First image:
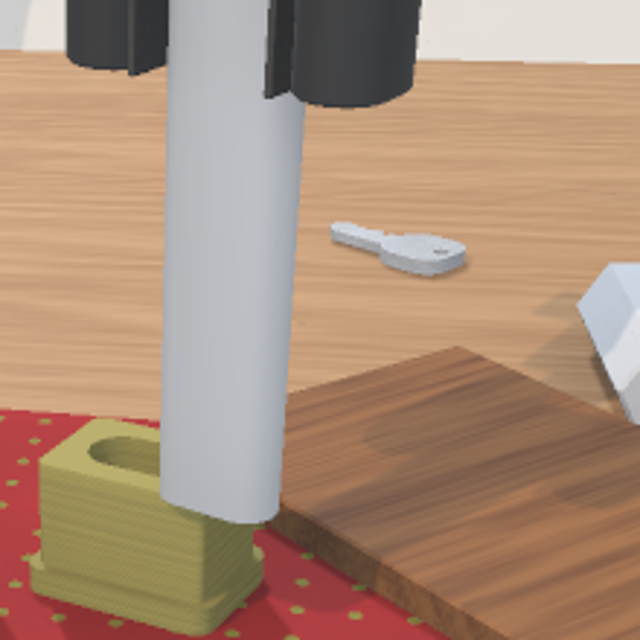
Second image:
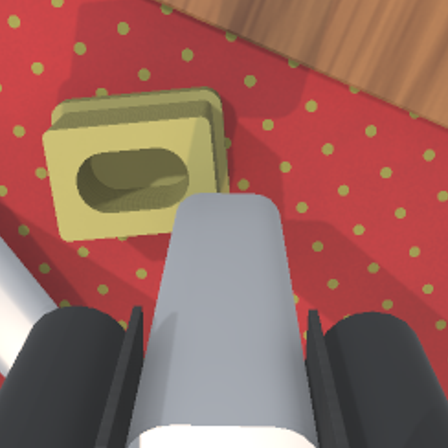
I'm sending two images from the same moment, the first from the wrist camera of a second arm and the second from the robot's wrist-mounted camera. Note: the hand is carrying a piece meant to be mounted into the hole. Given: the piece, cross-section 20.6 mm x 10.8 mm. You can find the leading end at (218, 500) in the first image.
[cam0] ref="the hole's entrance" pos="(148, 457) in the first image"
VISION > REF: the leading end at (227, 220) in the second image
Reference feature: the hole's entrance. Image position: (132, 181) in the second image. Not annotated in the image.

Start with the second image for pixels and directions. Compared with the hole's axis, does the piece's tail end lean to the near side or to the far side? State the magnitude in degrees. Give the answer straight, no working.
0°

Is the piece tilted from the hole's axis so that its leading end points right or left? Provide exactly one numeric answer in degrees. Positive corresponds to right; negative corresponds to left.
0

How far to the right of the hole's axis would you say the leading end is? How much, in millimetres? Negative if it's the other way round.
20

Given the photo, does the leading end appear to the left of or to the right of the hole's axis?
right

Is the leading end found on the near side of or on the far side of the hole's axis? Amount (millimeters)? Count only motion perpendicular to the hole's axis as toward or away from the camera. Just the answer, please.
4 mm to the far side

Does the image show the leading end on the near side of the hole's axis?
no

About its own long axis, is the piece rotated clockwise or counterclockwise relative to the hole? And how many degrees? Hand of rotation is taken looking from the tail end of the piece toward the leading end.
6° clockwise

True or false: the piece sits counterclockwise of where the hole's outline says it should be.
False.
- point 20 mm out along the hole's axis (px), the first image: (150, 342)
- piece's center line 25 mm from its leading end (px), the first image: (224, 350)
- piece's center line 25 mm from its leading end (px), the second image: (226, 263)
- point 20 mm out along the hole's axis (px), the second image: (120, 210)
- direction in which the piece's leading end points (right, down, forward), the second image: [0.00, -0.41, 0.91]
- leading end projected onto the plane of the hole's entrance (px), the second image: (227, 219)
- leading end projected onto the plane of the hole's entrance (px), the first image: (218, 501)
